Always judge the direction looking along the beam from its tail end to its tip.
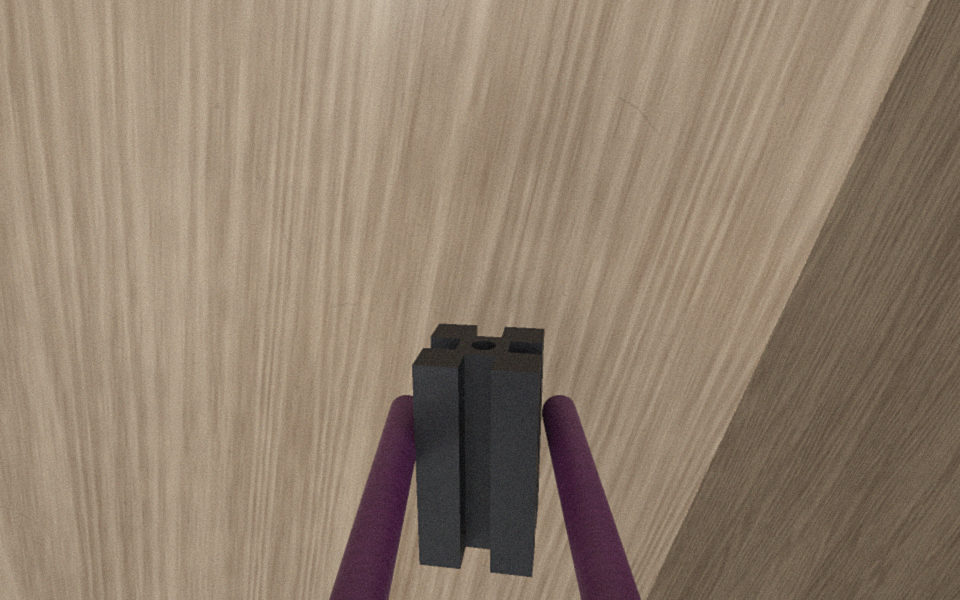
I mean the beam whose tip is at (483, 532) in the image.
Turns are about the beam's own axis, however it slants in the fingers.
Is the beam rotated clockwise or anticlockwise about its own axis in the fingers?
Clockwise
